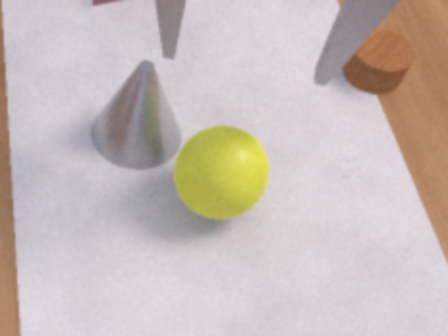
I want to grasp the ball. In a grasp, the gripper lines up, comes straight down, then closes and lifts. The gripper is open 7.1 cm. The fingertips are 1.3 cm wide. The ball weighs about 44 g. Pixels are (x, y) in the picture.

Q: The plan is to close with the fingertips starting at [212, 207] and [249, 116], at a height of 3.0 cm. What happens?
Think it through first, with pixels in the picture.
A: Way in: clear.
The fingers overlap it by 2.2 cm from their tips.
Width at the pads: 5.1 cm
Once gripped, the pads press on it about 10° from head-on.
Weight: about 44 g
Center of mass: [220, 172], 0.3 cm horizontally from the middle of where it's gripped
The pads can hold that.
Answer: It's held firmly, and lifts cleanly.
